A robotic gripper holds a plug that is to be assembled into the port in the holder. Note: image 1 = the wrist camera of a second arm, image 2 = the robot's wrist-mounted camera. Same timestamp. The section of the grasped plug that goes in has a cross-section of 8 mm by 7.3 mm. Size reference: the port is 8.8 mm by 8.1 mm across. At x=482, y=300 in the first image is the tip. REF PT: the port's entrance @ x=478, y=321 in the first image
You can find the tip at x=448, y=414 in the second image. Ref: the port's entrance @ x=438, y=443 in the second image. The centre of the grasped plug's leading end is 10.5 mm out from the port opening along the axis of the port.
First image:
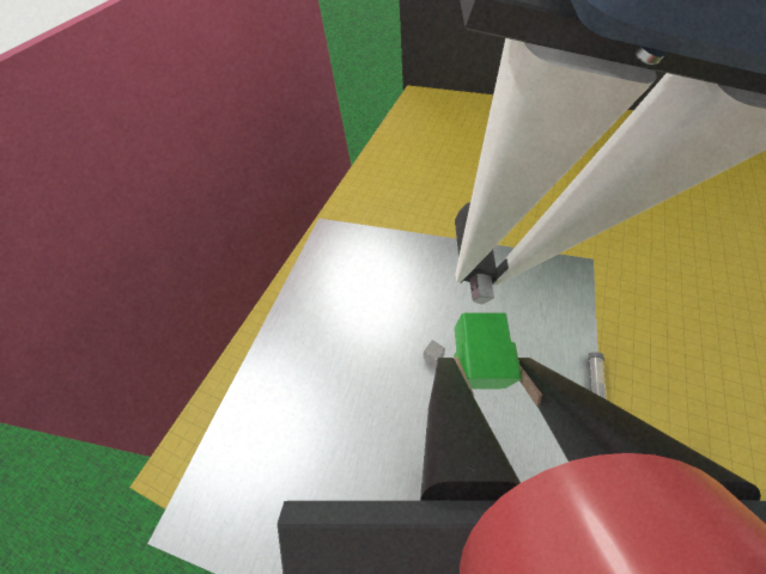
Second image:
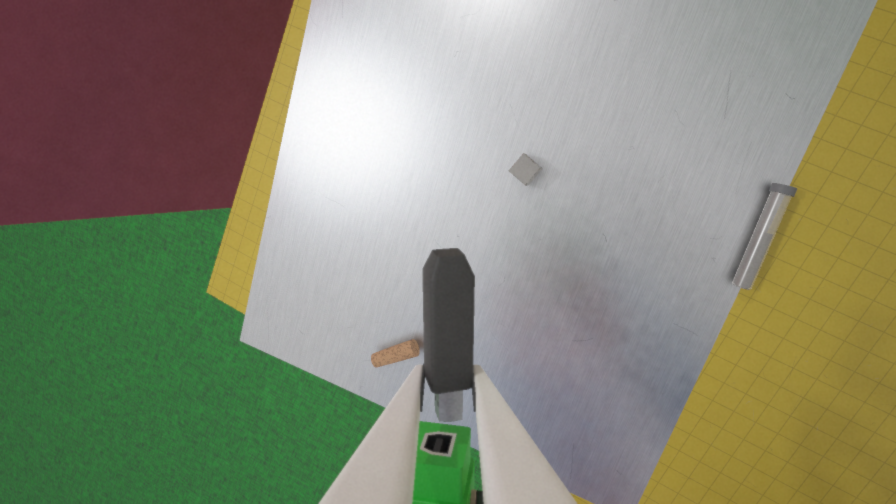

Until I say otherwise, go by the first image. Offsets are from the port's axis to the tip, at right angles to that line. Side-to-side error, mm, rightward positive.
2.7 mm
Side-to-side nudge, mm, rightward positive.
-2.7 mm
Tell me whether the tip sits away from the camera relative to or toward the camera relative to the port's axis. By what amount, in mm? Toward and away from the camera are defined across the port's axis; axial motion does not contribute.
1.7 mm away
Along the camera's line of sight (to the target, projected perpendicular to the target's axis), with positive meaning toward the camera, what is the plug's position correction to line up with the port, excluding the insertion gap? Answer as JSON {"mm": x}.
{"mm": 1.7}
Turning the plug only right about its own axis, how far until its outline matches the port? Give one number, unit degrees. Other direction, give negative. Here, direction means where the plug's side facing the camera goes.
-26
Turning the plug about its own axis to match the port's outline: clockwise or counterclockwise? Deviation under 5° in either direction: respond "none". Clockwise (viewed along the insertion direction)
clockwise
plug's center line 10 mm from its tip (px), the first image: x=479, y=281
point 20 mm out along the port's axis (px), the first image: x=473, y=281
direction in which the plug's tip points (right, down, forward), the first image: [0.00, 0.89, -0.45]
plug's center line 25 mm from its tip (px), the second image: x=448, y=343
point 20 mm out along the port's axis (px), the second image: x=437, y=388
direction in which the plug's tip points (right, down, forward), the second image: [0.00, 0.96, 0.28]
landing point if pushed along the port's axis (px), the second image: x=448, y=442
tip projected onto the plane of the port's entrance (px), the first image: x=485, y=321
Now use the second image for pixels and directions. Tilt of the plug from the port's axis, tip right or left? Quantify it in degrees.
0°
